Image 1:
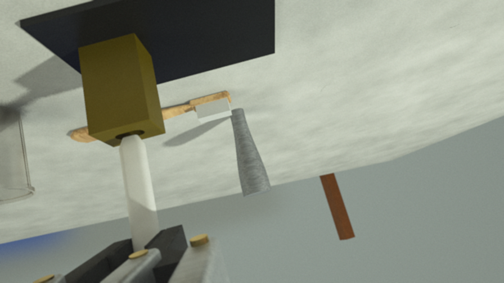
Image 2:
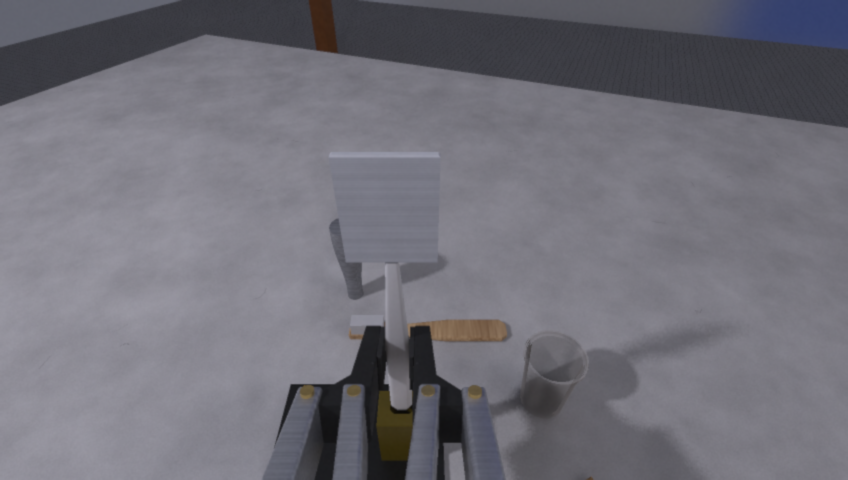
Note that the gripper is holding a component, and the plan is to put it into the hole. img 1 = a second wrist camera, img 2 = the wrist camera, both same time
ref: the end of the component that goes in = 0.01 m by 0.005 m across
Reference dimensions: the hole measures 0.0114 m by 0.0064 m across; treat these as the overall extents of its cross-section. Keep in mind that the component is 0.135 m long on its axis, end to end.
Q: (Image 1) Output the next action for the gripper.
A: It's lined up and straight, so slide it straight in.

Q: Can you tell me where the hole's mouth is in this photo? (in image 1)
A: (130, 134)

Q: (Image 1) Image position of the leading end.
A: (130, 137)

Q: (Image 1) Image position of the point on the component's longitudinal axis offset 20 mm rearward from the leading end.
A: (138, 186)

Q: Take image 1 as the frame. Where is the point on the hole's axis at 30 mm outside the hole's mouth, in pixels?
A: (142, 210)

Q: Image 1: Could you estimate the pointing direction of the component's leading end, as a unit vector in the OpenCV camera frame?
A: [-0.25, -0.93, 0.27]

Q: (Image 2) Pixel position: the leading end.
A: (401, 406)

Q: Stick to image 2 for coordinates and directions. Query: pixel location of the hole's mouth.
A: (401, 407)

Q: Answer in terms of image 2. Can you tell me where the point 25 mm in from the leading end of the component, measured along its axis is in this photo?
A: (399, 377)

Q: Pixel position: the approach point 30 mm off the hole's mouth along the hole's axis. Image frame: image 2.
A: (399, 372)

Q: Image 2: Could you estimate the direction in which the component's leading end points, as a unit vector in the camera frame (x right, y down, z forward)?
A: [0.00, 0.76, 0.65]

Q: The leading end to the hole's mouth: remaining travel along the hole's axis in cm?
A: 0.10 cm

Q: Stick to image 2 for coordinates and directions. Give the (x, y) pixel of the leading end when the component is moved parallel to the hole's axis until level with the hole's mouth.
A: (401, 407)

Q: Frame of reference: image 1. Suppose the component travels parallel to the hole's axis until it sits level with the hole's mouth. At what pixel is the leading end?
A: (130, 134)
